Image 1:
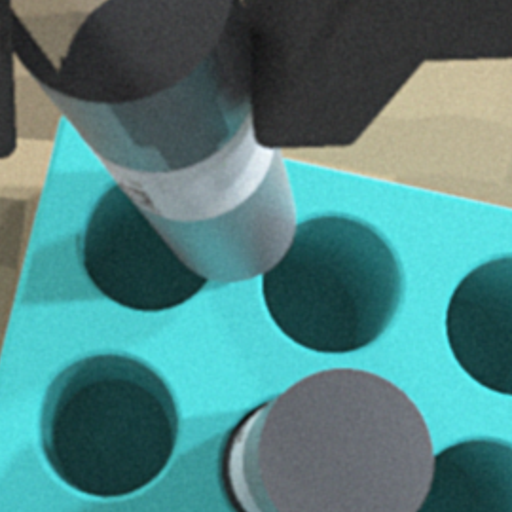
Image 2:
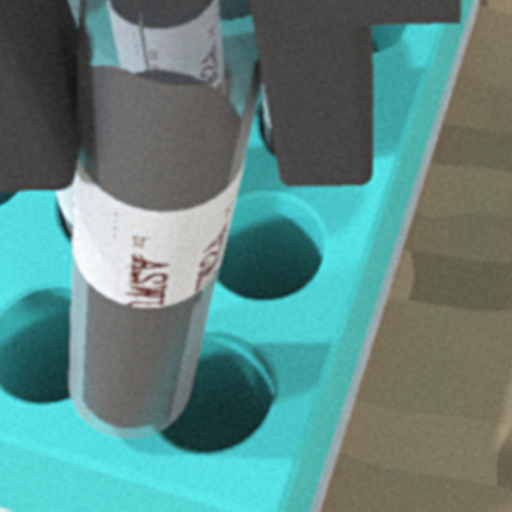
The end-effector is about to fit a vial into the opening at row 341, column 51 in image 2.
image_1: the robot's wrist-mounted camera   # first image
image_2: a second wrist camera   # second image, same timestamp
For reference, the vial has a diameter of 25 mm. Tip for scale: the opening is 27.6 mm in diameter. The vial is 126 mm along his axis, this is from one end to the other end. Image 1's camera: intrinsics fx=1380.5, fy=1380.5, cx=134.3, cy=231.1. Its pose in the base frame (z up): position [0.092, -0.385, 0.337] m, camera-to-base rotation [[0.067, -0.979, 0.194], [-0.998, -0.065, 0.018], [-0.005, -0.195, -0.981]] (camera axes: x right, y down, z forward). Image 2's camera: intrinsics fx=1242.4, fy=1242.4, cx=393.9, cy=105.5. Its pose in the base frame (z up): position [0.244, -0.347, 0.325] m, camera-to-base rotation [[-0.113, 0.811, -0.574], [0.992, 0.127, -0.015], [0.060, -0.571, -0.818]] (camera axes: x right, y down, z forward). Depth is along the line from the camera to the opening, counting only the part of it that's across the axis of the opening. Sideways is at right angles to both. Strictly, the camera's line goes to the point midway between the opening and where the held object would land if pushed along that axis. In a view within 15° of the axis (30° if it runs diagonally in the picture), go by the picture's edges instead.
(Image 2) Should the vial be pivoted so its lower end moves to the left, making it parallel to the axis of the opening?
no

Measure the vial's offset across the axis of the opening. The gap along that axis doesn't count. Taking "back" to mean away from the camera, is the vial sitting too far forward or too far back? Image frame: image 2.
too far forward
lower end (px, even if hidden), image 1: [231, 219]
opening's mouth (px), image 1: [331, 283]
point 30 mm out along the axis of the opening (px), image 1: [354, 256]
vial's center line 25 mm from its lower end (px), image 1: [217, 191]
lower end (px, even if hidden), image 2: [130, 382]
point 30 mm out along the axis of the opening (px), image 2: [26, 279]
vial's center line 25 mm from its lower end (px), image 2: [137, 332]
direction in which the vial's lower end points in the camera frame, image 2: [-0.22, 0.56, 0.80]
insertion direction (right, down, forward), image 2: [-0.06, 0.57, 0.82]
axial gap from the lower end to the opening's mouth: 8.1 mm
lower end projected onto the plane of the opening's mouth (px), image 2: [135, 397]
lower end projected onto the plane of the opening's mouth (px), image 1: [228, 227]

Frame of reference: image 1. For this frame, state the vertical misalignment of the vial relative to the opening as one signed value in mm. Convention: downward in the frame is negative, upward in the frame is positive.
+11.3 mm

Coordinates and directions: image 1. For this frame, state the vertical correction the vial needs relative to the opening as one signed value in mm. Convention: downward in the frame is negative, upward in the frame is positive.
-11.3 mm

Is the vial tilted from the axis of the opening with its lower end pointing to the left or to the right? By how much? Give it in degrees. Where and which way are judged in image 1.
9° right

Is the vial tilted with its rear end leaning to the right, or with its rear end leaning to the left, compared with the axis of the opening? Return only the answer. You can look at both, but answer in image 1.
left

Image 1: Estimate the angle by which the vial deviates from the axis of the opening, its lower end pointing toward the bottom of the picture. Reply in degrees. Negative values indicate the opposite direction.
-1
